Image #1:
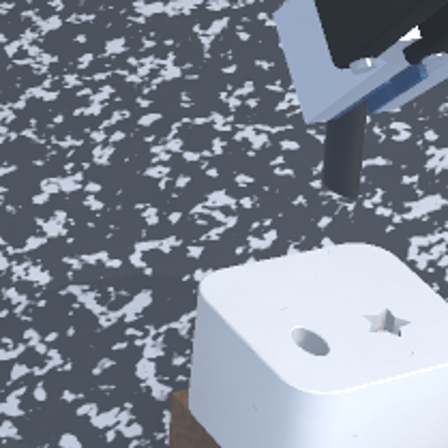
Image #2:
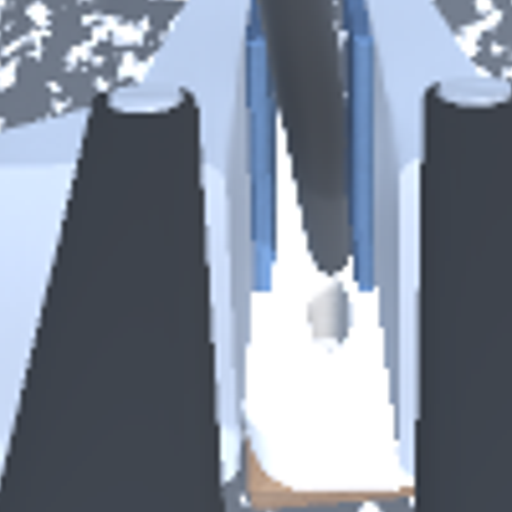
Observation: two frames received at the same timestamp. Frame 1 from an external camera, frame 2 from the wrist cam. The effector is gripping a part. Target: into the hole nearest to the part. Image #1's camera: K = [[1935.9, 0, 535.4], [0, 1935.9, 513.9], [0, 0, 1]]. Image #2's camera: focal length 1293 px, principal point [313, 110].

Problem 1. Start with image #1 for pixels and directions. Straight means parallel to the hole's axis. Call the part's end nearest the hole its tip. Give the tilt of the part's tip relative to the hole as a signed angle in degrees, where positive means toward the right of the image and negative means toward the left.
+3°
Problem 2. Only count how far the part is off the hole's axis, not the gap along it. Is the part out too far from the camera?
No
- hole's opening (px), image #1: [310, 341]
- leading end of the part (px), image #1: [340, 185]
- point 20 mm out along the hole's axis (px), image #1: [320, 264]
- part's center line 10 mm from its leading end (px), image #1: [343, 144]
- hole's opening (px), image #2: [329, 312]
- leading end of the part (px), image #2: [330, 230]
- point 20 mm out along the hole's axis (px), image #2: [329, 265]
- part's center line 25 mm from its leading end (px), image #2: [316, 138]
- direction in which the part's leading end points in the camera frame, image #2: [0.07, 0.45, 0.89]
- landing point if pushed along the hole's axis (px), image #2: [329, 334]
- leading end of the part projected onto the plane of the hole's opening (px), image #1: [317, 349]
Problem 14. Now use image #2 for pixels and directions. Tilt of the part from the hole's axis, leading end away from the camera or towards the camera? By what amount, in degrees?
0 deg
